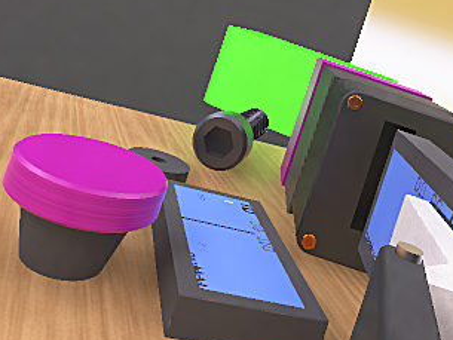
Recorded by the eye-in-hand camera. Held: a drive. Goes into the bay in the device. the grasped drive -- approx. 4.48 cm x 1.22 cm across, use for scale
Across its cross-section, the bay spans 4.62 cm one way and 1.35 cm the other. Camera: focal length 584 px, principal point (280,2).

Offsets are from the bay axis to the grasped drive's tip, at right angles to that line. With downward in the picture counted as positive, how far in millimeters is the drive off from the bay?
-3 mm
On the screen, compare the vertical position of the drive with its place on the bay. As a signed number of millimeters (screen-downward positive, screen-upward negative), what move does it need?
+3 mm
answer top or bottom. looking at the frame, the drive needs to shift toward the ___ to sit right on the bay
bottom
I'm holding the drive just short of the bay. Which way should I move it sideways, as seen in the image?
Right.
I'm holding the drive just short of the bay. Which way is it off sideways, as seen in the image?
Left.
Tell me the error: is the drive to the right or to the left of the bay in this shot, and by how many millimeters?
To the left, 2 millimeters
